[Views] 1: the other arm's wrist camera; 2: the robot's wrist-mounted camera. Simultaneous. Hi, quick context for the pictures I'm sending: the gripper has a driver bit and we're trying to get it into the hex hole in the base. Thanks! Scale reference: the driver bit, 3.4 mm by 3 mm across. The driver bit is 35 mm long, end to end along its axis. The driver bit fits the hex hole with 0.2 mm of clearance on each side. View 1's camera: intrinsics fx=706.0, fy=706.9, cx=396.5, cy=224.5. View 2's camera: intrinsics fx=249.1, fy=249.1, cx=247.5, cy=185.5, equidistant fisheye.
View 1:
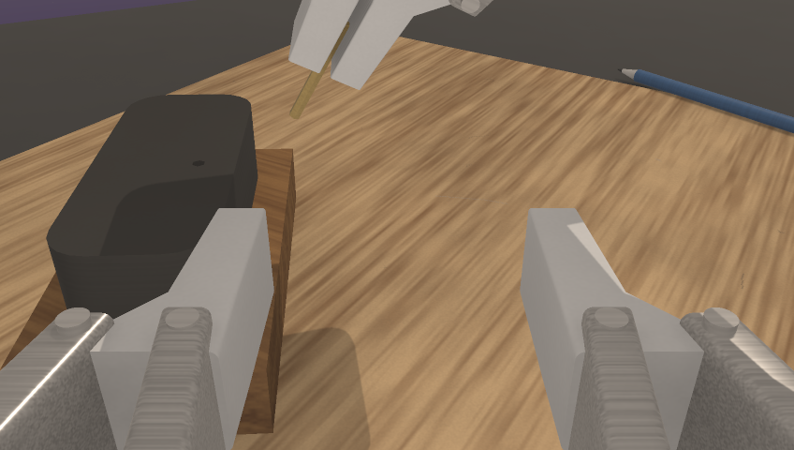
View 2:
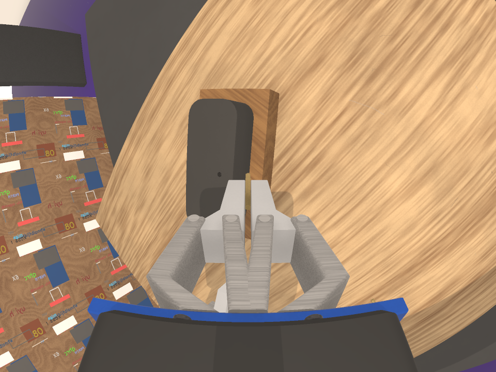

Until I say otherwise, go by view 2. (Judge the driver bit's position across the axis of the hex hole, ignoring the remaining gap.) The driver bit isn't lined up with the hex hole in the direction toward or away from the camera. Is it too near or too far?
Too near

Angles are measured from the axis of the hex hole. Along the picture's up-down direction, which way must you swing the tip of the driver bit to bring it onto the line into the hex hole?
Downward

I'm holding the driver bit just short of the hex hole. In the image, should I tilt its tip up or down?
Down

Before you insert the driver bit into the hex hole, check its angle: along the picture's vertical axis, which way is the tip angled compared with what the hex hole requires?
Up

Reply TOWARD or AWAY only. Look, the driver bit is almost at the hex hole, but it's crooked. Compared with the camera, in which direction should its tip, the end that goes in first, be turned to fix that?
TOWARD

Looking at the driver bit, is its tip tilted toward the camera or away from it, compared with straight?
away

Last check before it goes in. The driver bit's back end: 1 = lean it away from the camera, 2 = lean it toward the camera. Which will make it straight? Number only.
1
